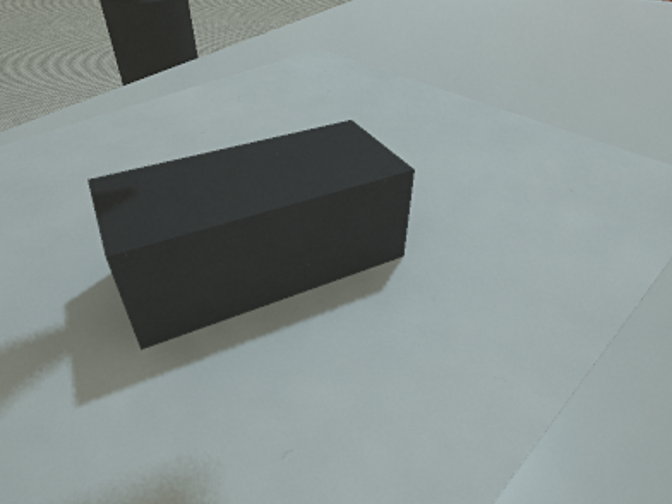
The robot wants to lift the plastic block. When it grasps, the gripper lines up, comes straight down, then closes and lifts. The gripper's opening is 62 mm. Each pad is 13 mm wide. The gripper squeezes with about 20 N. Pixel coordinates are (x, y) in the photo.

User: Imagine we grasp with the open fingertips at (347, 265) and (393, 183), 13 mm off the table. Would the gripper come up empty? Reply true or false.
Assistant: true
